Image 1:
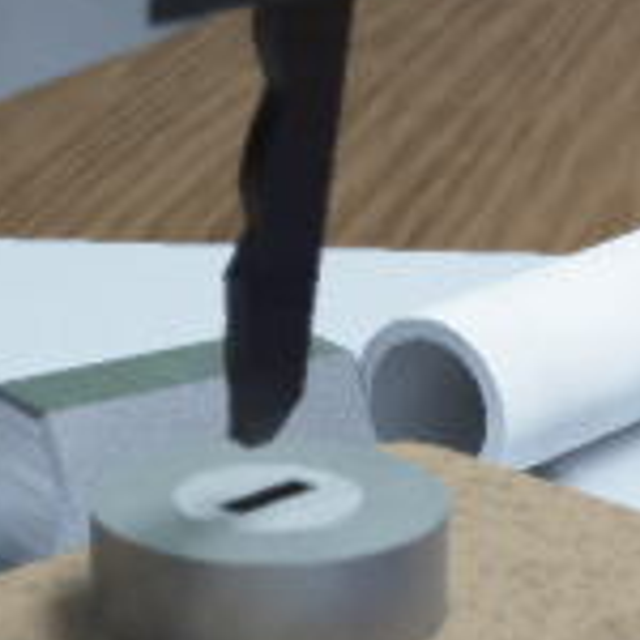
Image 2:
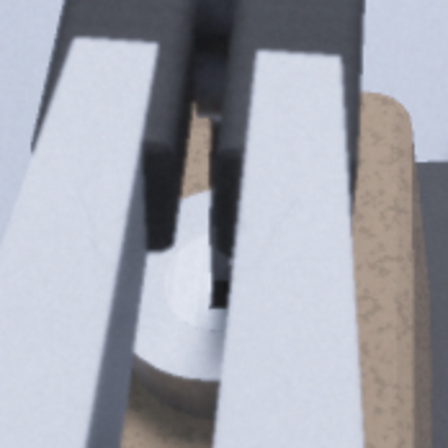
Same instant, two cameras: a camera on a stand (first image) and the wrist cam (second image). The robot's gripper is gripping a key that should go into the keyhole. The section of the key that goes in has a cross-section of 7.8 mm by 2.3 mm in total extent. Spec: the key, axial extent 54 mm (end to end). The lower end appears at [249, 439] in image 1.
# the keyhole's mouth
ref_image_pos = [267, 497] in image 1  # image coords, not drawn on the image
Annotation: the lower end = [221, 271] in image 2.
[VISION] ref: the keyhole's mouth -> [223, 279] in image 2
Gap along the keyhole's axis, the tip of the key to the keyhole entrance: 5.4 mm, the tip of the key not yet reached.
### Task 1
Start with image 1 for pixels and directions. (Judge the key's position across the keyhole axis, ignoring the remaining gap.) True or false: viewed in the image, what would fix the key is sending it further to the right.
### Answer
True
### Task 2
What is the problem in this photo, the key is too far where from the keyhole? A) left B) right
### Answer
A
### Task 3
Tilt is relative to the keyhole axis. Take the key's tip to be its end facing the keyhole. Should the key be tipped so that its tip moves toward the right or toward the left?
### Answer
Its tip should move toward the right.
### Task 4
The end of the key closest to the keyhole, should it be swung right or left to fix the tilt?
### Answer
It should be swung right.
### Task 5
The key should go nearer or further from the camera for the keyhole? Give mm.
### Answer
Further, 3 mm.
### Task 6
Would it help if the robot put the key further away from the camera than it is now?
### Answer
Yes
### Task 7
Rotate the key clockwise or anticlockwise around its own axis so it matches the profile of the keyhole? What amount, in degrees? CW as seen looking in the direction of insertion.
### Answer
1° anticlockwise
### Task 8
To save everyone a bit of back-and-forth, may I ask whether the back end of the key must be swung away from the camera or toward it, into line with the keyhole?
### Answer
Away
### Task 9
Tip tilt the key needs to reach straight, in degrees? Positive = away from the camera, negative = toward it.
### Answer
-7°
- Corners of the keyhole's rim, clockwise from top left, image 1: [214, 506], [294, 478], [320, 487], [241, 516]
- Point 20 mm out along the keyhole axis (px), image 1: [268, 234]
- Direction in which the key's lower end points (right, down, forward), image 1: [-0.07, 0.90, 0.43]
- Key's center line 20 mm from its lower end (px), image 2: [222, 160]
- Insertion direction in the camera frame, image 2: [0.10, 0.68, 0.72]
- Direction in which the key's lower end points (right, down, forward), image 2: [-0.06, 0.68, 0.73]
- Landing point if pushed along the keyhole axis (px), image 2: [229, 299]
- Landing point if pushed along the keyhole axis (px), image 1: [249, 509]
